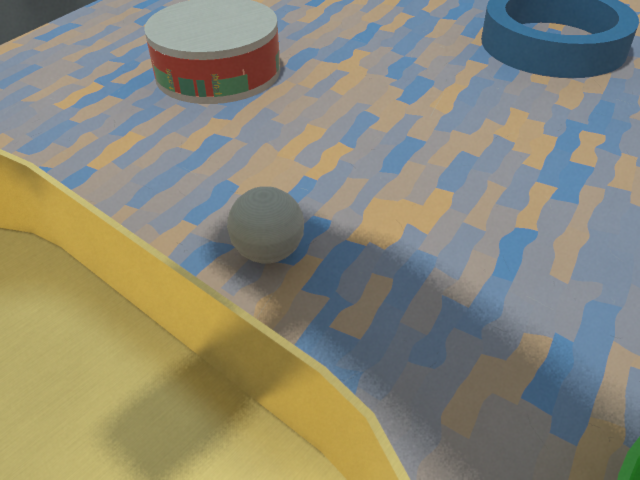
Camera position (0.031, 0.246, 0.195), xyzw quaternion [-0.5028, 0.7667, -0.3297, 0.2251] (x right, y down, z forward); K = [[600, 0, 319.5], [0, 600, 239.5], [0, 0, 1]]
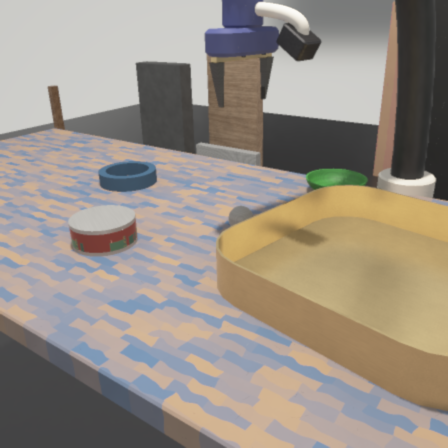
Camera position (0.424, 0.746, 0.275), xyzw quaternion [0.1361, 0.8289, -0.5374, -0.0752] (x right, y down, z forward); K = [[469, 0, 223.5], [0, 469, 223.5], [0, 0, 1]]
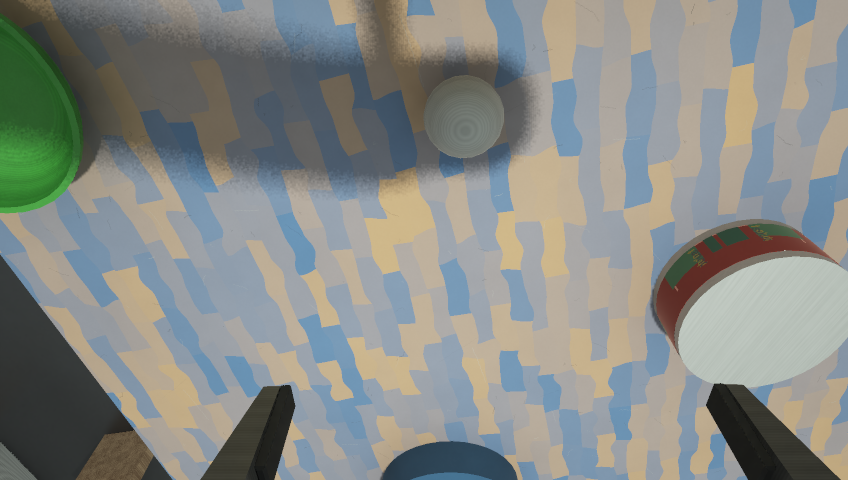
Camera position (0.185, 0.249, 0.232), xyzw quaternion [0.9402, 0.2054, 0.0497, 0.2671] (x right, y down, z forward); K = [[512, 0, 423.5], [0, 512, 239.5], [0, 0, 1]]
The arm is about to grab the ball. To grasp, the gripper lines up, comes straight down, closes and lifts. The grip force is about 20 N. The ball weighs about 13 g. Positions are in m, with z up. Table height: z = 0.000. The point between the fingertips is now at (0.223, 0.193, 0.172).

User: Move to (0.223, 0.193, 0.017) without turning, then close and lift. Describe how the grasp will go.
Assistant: It's held firmly, and lifts cleanly.

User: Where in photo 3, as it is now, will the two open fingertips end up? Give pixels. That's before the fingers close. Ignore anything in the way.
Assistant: (377, 110) and (539, 107)

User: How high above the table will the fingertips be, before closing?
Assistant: 0.017 m

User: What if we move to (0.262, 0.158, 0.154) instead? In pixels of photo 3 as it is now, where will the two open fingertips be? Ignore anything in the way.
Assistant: (421, 472) and (702, 472)

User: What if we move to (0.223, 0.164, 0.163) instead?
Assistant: (262, 450) and (591, 450)

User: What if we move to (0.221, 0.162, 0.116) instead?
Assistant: (300, 307) and (539, 305)
